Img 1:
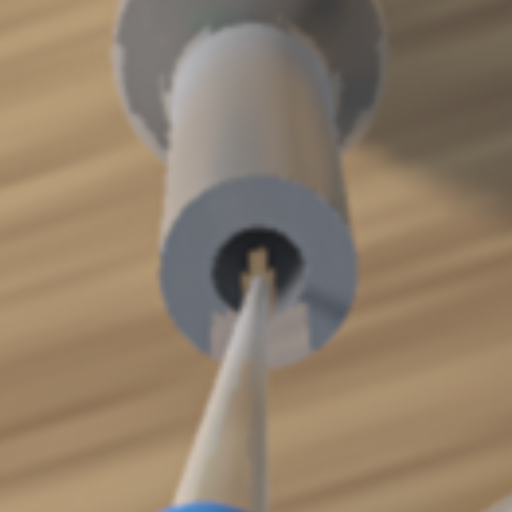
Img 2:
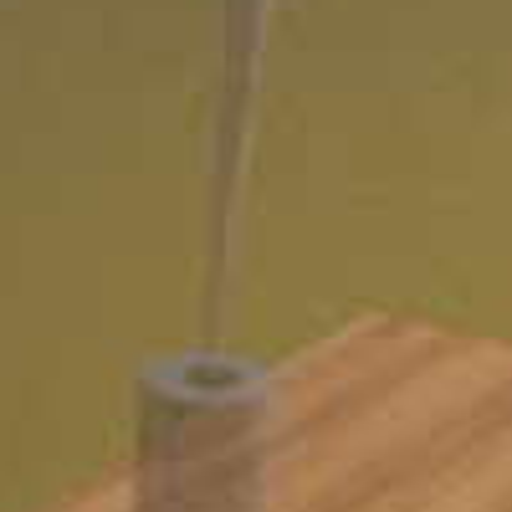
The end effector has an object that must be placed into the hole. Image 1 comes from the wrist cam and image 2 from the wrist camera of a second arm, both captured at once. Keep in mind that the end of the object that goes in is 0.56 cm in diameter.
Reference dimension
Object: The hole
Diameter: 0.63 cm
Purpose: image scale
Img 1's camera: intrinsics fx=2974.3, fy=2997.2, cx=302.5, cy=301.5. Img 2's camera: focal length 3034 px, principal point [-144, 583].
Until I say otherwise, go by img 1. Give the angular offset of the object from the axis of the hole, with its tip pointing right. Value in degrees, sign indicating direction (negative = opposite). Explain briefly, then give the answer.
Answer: Tip at [260, 284]
30 mm back along its center line: [235, 426]
If it were straight, that would be at [266, 426]
The difference has a component of 30.9 px left
At about 17.97 px/mm, that's 30.9 / 17.97 = 1.7 mm
Its back end leans asin(1.7 / 30) = 3° that way, so its tip points right
=> +3
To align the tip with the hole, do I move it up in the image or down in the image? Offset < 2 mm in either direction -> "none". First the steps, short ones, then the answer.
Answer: Tip at [260, 284], hole at [258, 272]
Gap along the axis ≈ 2.3 mm
Pushed straight in, it lands at [260, 275]
Its miss has a component of 2.4 px down in the image
Scale that way ≈ 14.73 px/mm
Offset = 2.4 / 14.73 = 0.2 mm
=> none
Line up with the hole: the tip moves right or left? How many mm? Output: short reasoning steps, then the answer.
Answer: Tip at [260, 284], hole at [258, 272]
Gap along the axis ≈ 2.3 mm
Pushed straight in, it lands at [260, 275]
Its miss has a component of 1.4 px right
Scale that way ≈ 15.13 px/mm
Offset = 1.4 / 15.13 = 0.1 mm
=> Left, 0.1 mm
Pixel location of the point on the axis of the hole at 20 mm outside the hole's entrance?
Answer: [262, 360]
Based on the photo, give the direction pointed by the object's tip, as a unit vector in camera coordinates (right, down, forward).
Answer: [0.03, -0.27, 0.96]
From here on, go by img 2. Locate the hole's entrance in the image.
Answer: [209, 376]
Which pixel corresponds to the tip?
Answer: [208, 354]
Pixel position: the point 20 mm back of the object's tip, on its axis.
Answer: [231, 155]
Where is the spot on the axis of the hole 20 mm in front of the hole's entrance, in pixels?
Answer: [222, 180]
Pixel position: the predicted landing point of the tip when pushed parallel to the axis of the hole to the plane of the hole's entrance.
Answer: [207, 376]
